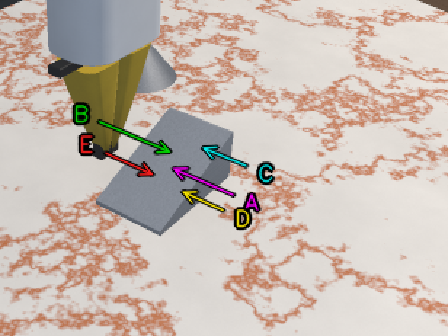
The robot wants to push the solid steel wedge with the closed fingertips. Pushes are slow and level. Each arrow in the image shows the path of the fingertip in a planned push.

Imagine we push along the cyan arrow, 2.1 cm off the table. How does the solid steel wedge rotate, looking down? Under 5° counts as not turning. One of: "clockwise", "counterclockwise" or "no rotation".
counterclockwise
